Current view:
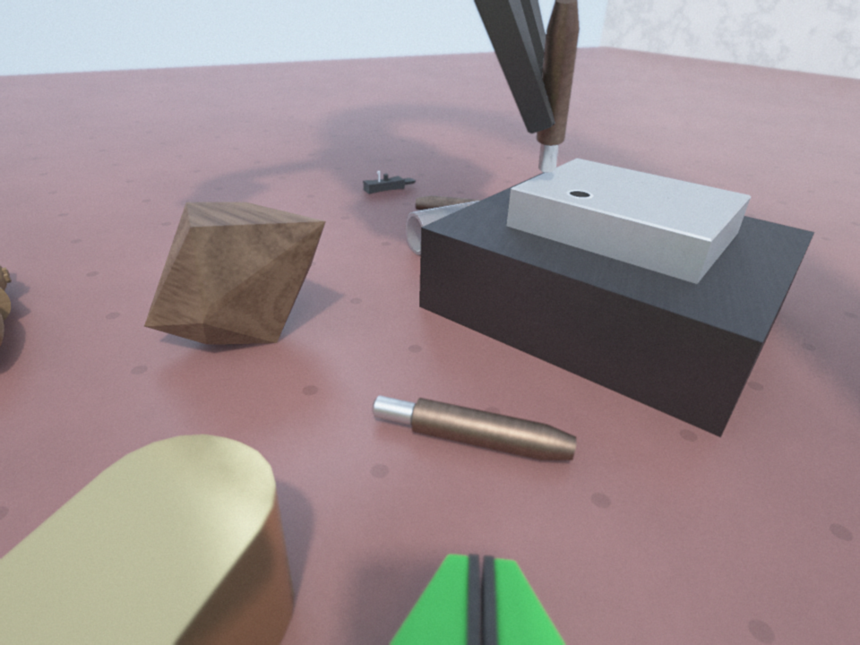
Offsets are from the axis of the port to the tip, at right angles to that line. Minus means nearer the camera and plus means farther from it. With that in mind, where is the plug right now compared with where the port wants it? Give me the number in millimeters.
+10.7 mm

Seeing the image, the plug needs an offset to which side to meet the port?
The right

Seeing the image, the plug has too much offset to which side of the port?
The left

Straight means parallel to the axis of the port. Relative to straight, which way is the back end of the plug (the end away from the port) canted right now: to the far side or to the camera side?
Camera side
